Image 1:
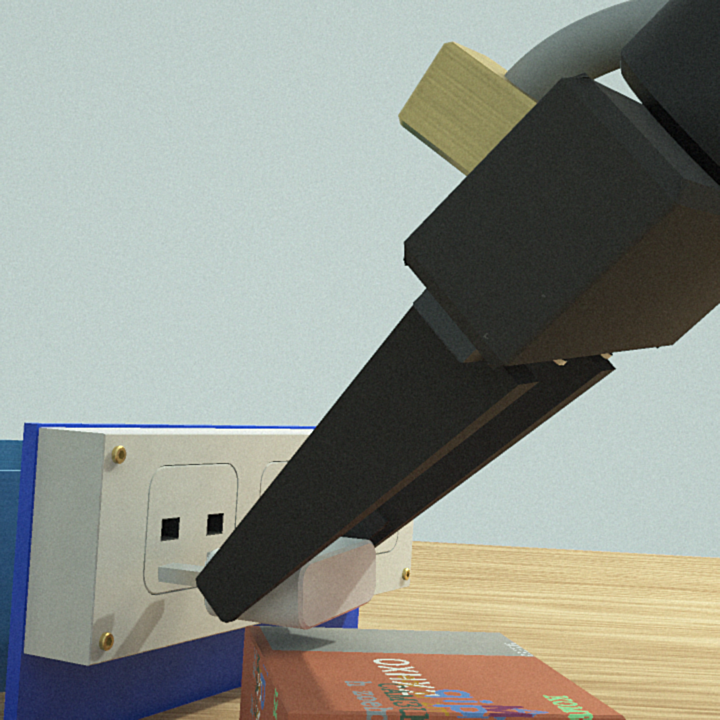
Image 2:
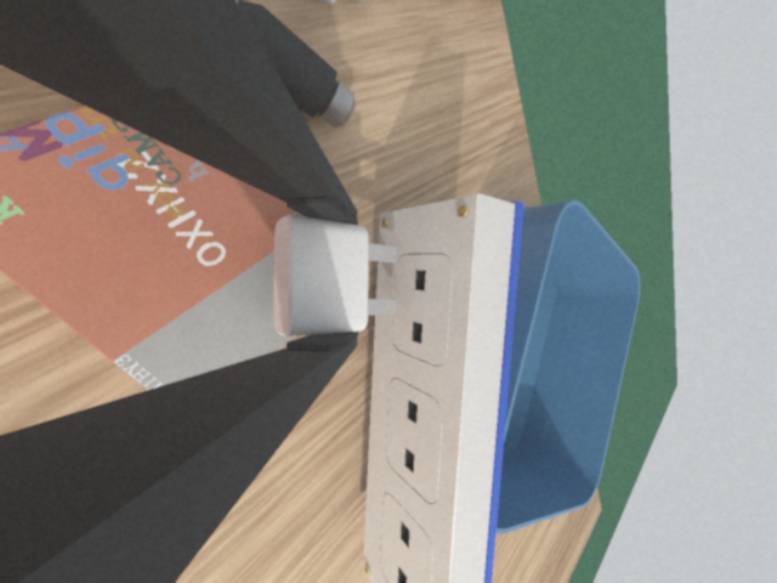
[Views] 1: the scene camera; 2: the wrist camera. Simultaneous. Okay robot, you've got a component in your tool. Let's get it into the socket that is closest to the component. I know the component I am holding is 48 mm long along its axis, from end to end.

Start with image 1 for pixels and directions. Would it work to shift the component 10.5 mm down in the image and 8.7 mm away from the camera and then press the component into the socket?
Not yet. That move goes the wrong way. Twist the component 5° clockwise, as seen from its tail end. Move the component 10.5 mm up in the image and 8.7 mm away from the camera. Then push it straight in.

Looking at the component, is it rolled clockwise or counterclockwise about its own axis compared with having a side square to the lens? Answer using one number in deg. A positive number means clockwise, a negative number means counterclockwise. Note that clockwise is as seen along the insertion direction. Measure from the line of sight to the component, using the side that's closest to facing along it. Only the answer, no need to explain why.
-14
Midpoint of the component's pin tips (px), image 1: (188, 564)
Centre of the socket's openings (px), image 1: (193, 526)
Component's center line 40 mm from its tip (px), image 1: (314, 579)
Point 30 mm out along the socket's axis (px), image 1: (283, 537)
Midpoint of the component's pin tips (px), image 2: (394, 280)
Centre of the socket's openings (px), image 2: (418, 306)
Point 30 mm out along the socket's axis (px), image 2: (356, 309)
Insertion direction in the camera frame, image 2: [0.81, 0.00, 0.58]
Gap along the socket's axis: 6.4 mm
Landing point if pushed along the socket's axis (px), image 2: (406, 280)
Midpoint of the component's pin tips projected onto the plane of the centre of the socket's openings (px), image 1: (169, 561)

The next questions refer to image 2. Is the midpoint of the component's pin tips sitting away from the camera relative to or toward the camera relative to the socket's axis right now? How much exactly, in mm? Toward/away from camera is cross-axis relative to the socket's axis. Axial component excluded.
Away, 8.0 mm

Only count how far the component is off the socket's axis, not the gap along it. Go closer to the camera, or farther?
Closer.

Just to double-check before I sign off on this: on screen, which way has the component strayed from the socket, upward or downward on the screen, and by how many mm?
Upward, 11.1 mm

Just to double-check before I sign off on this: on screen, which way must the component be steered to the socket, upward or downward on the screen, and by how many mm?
Downward, 11.1 mm
